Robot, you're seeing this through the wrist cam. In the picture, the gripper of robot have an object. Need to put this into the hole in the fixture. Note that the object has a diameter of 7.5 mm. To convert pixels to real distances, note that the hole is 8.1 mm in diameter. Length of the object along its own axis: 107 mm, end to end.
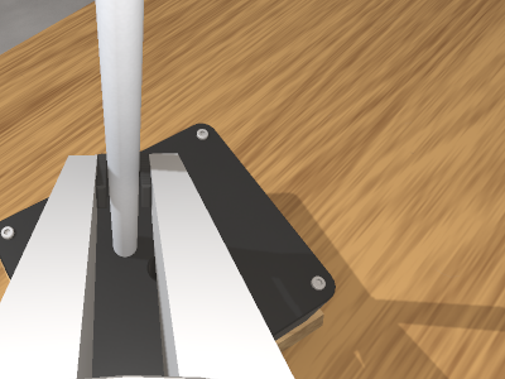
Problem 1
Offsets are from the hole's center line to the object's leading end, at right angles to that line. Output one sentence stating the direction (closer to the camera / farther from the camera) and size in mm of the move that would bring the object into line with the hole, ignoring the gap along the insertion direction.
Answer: Move it 6 mm closer to the camera.
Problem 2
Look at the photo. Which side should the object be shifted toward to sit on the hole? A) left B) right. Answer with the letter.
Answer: B
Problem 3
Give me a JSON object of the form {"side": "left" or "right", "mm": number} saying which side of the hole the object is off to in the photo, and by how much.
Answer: {"side": "left", "mm": 12}
